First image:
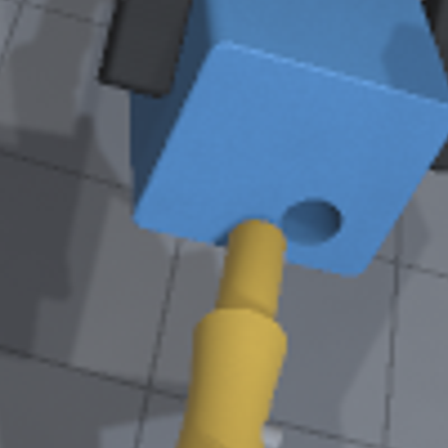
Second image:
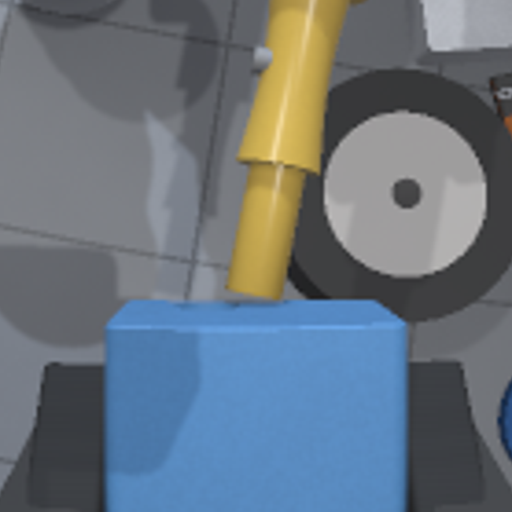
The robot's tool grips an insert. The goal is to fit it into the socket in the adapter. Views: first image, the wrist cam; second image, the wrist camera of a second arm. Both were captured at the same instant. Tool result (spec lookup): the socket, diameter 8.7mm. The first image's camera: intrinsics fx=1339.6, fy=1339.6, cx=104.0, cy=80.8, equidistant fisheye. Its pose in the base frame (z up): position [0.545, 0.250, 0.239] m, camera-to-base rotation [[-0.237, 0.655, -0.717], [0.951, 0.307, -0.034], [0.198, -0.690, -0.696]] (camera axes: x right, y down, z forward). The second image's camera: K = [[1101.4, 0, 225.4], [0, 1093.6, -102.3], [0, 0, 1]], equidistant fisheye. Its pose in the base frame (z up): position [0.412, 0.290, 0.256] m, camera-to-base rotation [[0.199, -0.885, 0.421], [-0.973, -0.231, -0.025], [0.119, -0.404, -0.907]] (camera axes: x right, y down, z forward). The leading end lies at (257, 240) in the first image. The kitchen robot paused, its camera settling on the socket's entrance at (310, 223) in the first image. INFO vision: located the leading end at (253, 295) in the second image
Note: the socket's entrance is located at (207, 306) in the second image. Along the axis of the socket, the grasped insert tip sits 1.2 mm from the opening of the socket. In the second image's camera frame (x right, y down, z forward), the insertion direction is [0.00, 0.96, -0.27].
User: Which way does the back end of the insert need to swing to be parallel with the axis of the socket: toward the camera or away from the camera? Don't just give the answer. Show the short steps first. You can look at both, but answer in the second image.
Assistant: If it were straight, the insert would be seen about 85° from end-on
It's seen about 90° from end-on
Its back end leans 90 - 85 = 5° away from the camera, so its leading end points toward the camera
Answer: toward
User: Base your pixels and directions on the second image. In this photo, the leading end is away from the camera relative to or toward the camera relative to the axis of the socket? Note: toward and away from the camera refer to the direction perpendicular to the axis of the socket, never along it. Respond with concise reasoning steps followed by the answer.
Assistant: The second image: leading end at (253, 295), socket at (207, 306)
The first image: leading end at (257, 240), socket at (310, 223)
Let g be the gap along the axis, d the offset away from the second image's camera, and s the offset to the right in the second image
s ≈ 6.2 mm
In the second image it looks 1.6 mm out along the axis: 0.99 g + 0.1 d = 1.6
In the first image it looks 1.1 mm out along the axis: 0.69 g + 0.61 d - 0.38 s = 1.1
Solving: g = 1.2 mm, d = 4.3 mm
Answer: away
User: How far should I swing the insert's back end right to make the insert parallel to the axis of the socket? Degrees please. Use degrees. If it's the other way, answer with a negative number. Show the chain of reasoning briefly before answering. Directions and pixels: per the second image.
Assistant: Leading end at (253, 295)
30 mm back along its center line: (292, 90)
If it were straight, that would be at (252, 84)
The difference has a component of 40.6 px right
At about 7.04 px/mm, that's 40.6 / 7.04 = 5.8 mm
Its back end leans asin(5.8 / 30) = 11° that way, so its leading end points left
Answer: -11
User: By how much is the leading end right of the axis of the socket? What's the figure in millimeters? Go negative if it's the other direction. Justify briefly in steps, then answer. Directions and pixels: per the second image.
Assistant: Leading end at (253, 295), socket at (207, 306)
Gap along the axis ≈ 1.2 mm
Pushed straight in, it lands at (253, 303)
Its miss has a component of 45.8 px right
Scale that way ≈ 7.34 px/mm
Offset = 45.8 / 7.34 = 6.2 mm
Answer: 6.2
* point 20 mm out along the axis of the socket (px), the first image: (329, 330)
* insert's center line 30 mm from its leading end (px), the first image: (227, 410)
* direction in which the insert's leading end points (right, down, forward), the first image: [0.20, -0.60, 0.78]
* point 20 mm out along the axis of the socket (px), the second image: (207, 161)
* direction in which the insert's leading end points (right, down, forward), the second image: [-0.19, 0.92, -0.34]
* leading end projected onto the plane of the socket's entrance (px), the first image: (256, 234)
